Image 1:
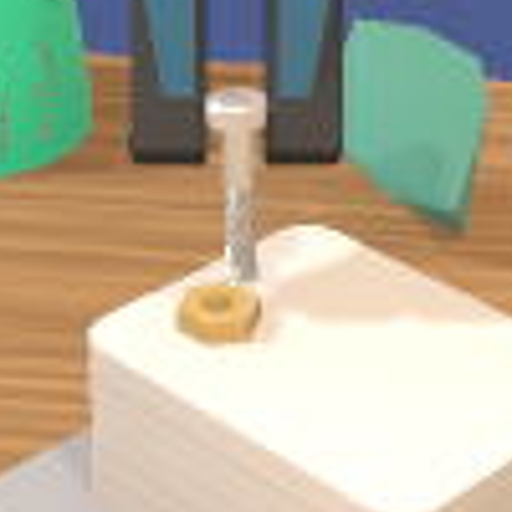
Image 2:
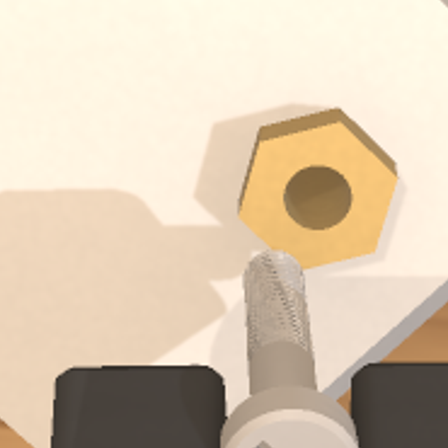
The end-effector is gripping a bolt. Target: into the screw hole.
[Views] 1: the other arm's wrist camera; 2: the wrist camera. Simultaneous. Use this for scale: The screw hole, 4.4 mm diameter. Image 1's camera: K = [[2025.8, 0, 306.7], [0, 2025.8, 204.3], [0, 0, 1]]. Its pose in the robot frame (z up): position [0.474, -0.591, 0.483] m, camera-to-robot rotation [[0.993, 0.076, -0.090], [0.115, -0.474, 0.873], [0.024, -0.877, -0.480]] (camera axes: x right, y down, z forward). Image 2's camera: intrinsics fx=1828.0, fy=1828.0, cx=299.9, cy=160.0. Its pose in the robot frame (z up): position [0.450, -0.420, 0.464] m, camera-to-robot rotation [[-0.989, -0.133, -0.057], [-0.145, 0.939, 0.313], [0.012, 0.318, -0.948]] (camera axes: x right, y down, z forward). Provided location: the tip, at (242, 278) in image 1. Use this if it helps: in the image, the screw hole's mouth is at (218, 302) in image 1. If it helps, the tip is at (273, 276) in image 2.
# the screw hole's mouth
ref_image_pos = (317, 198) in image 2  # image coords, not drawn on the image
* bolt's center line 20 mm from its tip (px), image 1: (237, 132)
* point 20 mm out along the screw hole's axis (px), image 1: (219, 158)
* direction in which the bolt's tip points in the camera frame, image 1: [0.02, 0.90, 0.43]
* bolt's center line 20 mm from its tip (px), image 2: (287, 432)
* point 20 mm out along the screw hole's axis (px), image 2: (325, 322)
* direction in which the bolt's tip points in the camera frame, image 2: [-0.05, -0.37, 0.93]
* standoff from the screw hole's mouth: 0.3 mm
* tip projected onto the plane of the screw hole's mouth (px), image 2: (273, 274)
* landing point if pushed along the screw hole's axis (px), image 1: (242, 280)

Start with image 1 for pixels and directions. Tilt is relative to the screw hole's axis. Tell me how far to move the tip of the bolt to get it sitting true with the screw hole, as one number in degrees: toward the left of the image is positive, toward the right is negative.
2°

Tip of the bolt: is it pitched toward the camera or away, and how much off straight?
Toward, 3°

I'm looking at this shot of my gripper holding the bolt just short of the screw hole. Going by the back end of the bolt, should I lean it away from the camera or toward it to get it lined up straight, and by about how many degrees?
Toward the camera, 3°

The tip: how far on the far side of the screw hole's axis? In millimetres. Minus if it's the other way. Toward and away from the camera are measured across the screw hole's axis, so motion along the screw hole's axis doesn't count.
5.3

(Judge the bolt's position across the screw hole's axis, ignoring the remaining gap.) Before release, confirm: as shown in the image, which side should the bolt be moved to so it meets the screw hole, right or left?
Left

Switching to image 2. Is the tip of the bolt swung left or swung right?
It's swung left.

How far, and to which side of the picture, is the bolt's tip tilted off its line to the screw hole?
2° to the left
